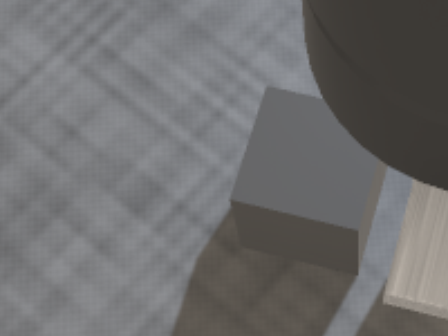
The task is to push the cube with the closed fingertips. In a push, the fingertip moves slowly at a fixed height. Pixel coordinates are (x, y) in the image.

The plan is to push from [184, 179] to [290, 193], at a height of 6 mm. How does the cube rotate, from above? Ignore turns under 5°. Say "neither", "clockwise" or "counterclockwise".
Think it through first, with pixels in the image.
In the image, it goes mostly right.
The center of mass is at [313, 183]. Projected to the push's height, it's at [314, 198].
The push's line passes through the center of mass.
Pushing right, through the center of mass, slides it with almost no turn.
Answer: neither
